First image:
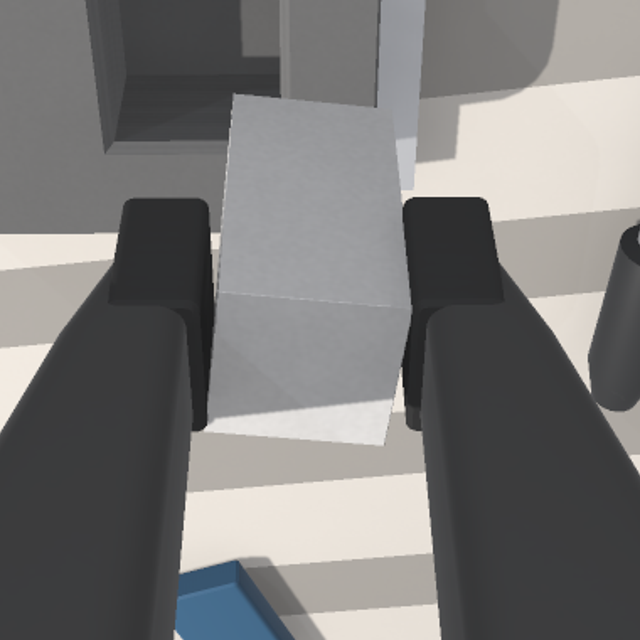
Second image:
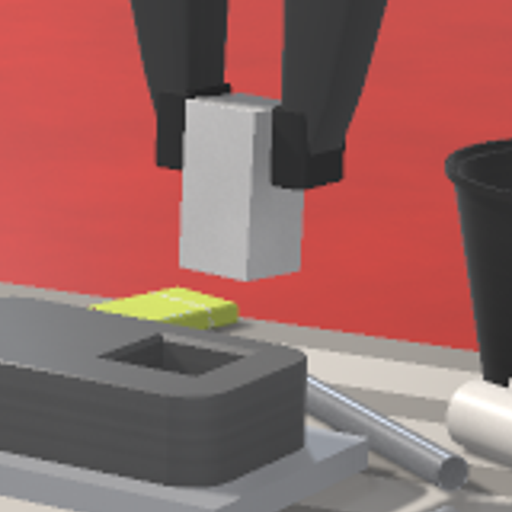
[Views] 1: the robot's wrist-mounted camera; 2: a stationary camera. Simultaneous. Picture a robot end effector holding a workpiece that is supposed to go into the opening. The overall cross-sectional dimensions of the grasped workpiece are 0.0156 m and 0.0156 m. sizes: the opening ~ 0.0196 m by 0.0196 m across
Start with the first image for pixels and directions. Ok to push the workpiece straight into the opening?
Not yet. Tilt the workpiece's tail end 3° away from the viewer, pivoting on its tip. Turn it 7° anticlockwise, as seen from its tail end. Move the workpiece 0.0124 m to the left and 0.0016 m away from the viewer. Then slide it straight in.
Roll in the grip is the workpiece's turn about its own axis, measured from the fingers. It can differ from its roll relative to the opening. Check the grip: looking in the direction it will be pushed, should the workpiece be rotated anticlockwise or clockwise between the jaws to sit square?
It should be rotated anticlockwise between the jaws.
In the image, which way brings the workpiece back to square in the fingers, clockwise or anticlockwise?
anticlockwise
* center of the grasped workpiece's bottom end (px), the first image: [304, 167]
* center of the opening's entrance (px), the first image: [192, 75]
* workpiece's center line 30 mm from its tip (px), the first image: [305, 366]
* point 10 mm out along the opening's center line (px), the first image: [186, 126]
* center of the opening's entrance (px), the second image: [178, 354]
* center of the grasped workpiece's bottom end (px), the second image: [239, 269]
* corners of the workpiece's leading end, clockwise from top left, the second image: [178, 266], [233, 256], [299, 271], [246, 281]
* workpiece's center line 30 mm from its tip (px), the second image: [247, 106]
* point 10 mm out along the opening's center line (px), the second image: [179, 302]
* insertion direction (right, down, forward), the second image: [-0.06, 0.95, 0.30]
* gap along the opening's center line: 0.0181 m
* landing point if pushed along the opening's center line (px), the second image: [237, 364]
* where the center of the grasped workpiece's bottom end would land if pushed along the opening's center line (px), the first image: [303, 70]
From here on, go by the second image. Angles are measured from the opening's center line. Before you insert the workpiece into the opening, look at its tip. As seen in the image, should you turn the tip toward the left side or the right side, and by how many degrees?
The right side, 2 degrees
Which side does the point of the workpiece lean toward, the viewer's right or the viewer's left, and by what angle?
The viewer's left, 2°
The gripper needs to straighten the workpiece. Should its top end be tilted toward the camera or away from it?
toward
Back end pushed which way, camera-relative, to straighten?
Toward the camera.
